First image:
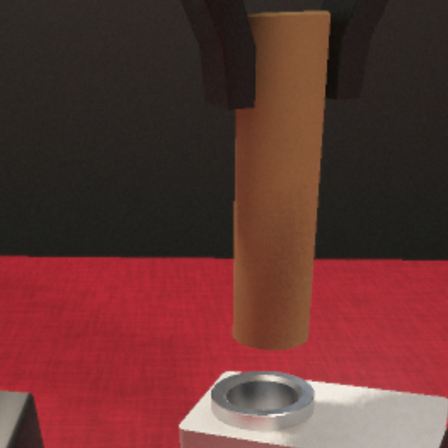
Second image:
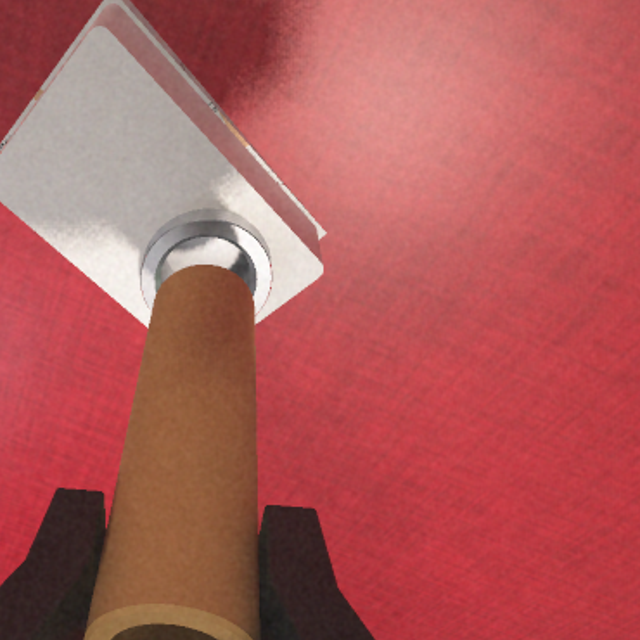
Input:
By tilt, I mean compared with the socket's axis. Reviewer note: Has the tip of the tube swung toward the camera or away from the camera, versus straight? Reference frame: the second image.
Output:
The tip has swung 3° away from the camera.
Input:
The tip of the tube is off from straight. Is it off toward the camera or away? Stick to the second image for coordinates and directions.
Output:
away
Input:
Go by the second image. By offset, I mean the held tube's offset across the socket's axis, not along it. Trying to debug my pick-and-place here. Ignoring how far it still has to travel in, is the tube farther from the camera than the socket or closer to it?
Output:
Closer
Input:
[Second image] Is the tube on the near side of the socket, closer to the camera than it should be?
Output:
Yes
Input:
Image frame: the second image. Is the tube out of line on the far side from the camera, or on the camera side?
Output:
On the camera side, 8 mm.
